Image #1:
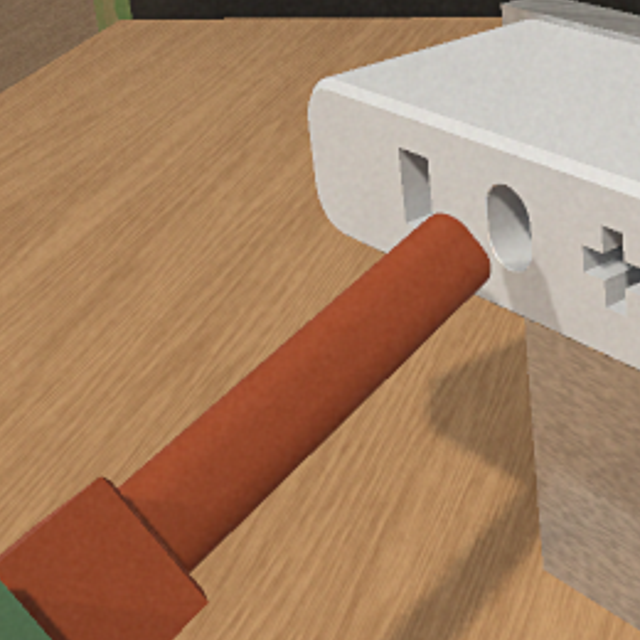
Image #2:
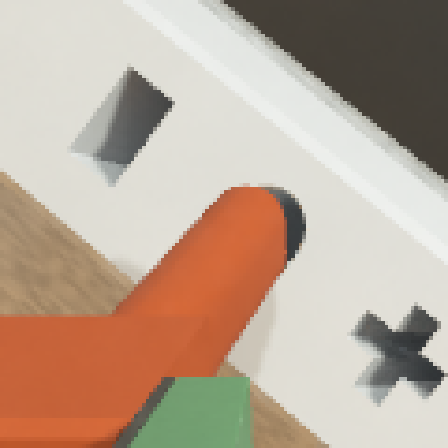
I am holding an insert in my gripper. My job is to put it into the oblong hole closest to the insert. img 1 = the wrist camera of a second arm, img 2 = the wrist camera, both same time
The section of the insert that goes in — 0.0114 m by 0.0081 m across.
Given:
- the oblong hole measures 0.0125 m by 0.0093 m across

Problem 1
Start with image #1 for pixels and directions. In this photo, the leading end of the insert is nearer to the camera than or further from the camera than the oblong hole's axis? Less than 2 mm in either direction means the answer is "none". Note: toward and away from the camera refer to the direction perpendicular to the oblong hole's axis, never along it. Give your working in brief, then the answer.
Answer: Image #1: tip at (456, 250), oblong hole at (508, 228)
Image #2: tip at (247, 237), oblong hole at (256, 239)
Let g be the gap along the axis, d the offset away from image #1's camera, and s the offset downward in image #1
s ≈ 0.2 mm
In image #1 it looks 7.3 mm out along the axis: 0.82 g + 0.57 d = 7.3
In image #2 it looks 1.0 mm out along the axis: 0.36 g + 0.93 d - 0.04 s = 1.0
Solving: g = 11.1 mm, d = -3.2 mm
Answer: Nearer
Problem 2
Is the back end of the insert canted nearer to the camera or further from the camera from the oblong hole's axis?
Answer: Nearer
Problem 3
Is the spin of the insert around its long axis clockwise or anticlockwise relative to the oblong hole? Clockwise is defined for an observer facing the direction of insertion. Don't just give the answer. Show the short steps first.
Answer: Across its tip, its midline runs from (429, 217) to (483, 283)
Matched to the oblong hole, that would run from (449, 212) to (463, 287)
So it's rolled about 37° anticlockwise
Answer: Anticlockwise
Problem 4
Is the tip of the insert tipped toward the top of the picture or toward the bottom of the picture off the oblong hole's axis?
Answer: Up
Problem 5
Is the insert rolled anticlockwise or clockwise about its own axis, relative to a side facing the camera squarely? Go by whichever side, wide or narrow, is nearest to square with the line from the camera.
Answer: Clockwise
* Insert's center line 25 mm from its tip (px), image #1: (344, 354)
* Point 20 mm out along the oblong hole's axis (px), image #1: (388, 275)
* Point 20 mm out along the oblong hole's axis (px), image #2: (187, 224)
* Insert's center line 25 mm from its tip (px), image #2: (203, 295)
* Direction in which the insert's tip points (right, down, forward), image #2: [0.00, -0.26, 0.97]
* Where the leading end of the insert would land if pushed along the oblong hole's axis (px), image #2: (283, 245)
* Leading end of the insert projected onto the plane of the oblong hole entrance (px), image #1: (521, 224)
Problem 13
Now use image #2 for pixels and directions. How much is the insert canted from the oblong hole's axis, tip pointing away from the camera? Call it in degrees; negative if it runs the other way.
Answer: 14
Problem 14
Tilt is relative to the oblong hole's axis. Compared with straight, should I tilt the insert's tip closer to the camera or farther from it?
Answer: Closer to the camera.
